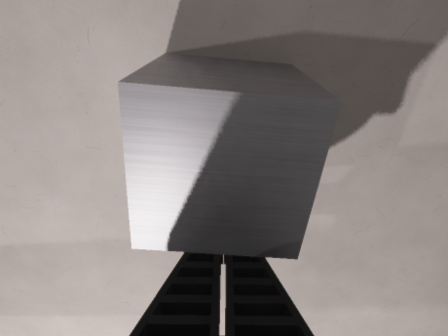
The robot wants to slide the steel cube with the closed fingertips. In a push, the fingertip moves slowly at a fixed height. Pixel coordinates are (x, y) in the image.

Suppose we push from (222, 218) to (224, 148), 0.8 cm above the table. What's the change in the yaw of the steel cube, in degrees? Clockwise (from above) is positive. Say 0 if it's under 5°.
0
